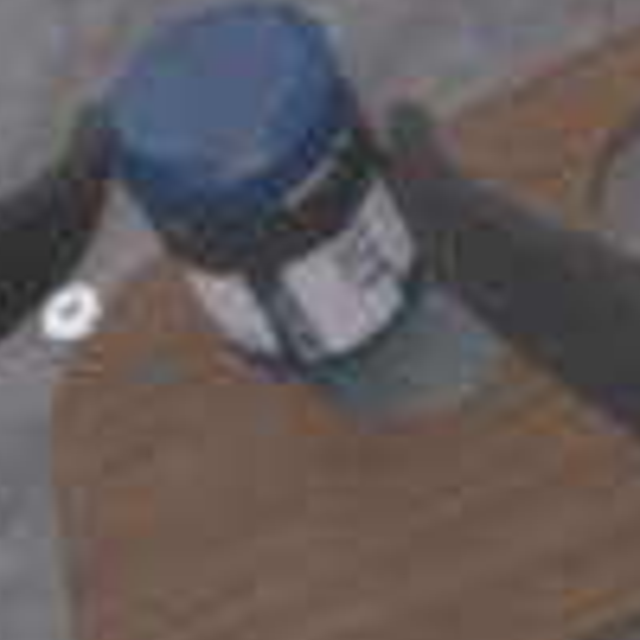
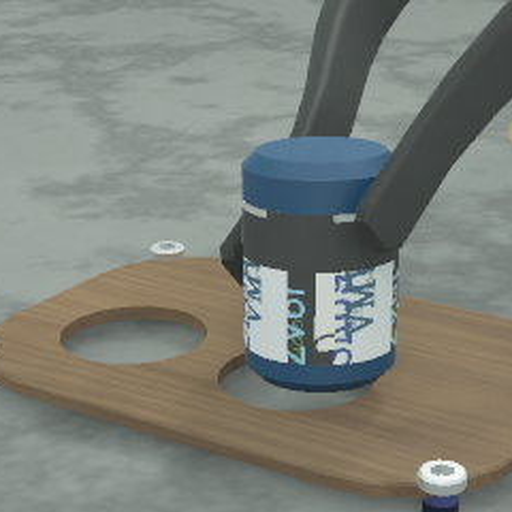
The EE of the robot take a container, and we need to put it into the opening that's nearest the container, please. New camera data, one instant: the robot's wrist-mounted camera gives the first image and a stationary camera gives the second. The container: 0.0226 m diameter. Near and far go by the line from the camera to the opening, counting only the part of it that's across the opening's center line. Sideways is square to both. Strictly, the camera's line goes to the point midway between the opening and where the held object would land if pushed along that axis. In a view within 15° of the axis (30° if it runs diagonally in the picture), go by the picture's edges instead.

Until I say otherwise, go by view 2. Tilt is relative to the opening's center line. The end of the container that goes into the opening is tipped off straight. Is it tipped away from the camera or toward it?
toward
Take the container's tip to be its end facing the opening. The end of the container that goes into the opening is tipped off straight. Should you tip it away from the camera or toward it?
away
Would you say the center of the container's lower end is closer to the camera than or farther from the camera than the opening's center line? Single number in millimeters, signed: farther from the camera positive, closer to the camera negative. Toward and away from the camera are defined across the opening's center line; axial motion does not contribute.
-6.7
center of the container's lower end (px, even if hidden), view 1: (328, 290)
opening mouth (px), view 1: (411, 314)
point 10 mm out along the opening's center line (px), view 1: (374, 251)
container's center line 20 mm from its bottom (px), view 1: (257, 167)
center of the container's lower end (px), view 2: (320, 370)
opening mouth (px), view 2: (296, 375)
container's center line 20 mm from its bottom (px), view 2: (320, 240)
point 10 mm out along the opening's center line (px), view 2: (296, 316)
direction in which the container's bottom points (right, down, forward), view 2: [0.01, 0.89, 0.45]
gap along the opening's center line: 3.9 mm
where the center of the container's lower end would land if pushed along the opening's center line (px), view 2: (320, 394)
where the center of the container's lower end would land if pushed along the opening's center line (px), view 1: (343, 314)
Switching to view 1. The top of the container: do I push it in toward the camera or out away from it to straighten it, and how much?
Out away from the camera, 4 degrees
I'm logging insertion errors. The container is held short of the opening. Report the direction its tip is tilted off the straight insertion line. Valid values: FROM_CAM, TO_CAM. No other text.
FROM_CAM
